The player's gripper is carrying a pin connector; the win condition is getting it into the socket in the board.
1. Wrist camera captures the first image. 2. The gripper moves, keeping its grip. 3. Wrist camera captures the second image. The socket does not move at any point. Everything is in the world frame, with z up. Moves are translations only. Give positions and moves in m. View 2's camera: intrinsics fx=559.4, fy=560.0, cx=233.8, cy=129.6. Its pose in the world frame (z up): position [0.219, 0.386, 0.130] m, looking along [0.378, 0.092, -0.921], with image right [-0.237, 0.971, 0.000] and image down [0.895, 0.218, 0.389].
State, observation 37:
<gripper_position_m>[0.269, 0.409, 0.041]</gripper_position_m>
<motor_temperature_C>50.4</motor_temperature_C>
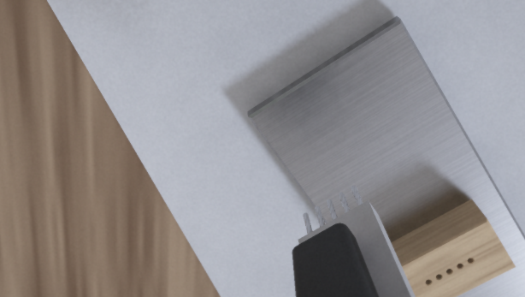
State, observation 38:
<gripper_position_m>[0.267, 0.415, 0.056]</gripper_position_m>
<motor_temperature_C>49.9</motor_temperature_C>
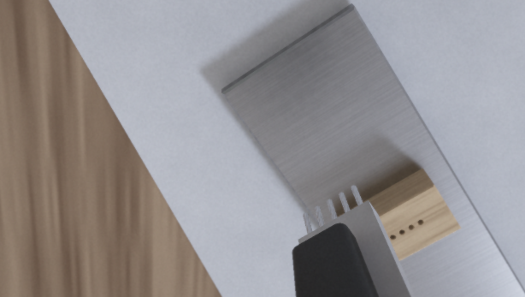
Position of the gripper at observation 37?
[0.269, 0.409, 0.041]
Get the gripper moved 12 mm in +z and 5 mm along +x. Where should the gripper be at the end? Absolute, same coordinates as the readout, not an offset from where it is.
[0.272, 0.415, 0.068]
